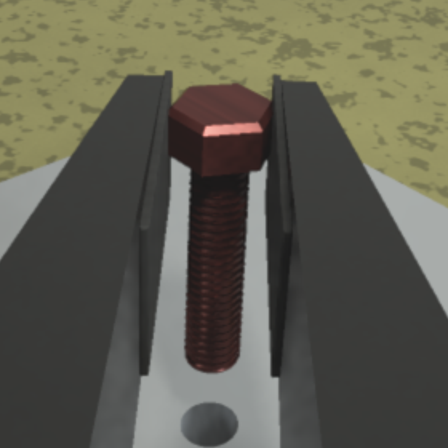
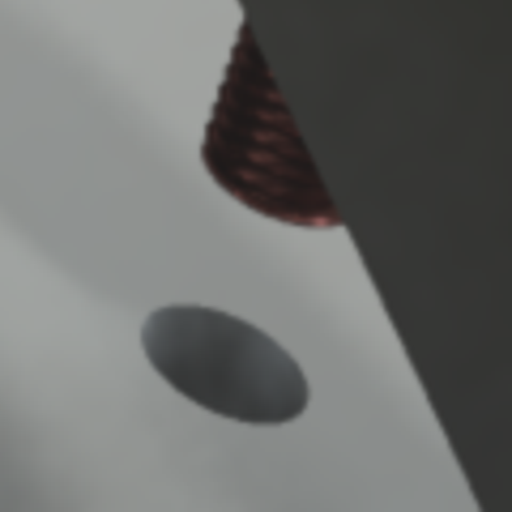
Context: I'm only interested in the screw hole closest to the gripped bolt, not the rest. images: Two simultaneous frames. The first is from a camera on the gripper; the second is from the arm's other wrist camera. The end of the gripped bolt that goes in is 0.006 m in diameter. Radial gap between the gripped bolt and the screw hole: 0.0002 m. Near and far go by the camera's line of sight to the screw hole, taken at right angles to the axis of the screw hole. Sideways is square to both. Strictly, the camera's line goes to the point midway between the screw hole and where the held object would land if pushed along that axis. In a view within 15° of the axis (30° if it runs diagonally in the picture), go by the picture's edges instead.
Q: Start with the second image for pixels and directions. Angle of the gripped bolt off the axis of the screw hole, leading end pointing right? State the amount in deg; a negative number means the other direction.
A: 0
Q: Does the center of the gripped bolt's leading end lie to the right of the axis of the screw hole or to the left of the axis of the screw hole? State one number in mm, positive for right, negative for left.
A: -0.4
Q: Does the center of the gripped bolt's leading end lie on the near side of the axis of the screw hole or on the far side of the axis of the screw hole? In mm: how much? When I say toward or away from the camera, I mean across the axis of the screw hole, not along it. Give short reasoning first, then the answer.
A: The second image: leading end at [278, 179], screw hole at [224, 362]
The first image: leading end at [212, 355], screw hole at [209, 424]
Let g be the gap along the axis, d the offset away from the second image's camera, and s the offset to the right in the second image
s ≈ -0.4 mm
In the second image it looks 7.4 mm out along the axis: 0.79 g + 0.62 d = 7.4
In the first image it looks 0.0 mm across the axis (right is positive): 0.64 d + 0.77 s = 0.0
Solving: g = 9.0 mm, d = 0.5 mm
Answer: 0.5 mm to the far side
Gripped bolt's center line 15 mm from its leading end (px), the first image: [217, 236]
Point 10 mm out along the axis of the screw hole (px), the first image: [212, 352]
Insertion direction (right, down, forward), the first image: [-0.07, 0.91, 0.40]
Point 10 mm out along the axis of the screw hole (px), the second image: [294, 171]
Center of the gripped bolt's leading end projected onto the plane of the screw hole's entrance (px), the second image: [215, 350]
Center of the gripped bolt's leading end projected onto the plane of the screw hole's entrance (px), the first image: [209, 419]
